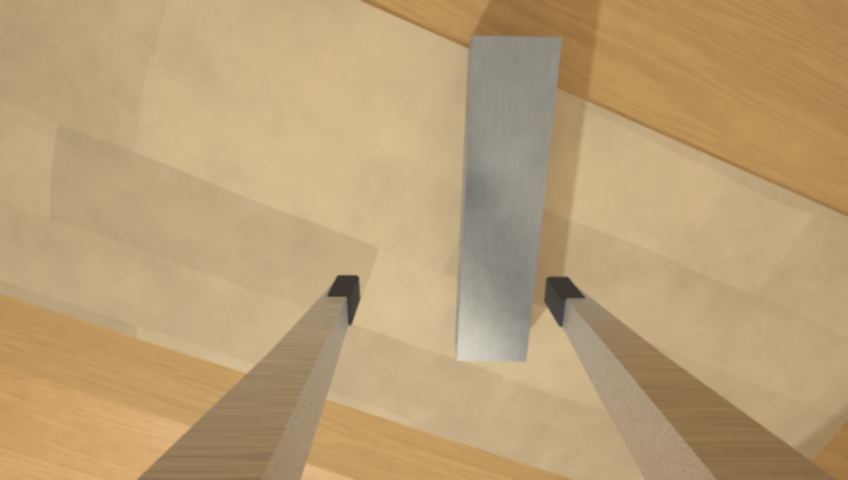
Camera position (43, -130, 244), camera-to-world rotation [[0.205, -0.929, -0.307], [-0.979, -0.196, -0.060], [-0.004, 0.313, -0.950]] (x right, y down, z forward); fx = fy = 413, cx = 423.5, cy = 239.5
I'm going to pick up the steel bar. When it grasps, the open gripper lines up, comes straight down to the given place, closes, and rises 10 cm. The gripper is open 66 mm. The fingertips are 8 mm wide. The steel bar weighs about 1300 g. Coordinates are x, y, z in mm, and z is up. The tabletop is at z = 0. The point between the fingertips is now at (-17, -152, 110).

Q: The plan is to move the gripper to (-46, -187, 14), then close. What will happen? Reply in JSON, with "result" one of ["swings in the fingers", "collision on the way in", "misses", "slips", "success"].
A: {"result": "swings in the fingers"}
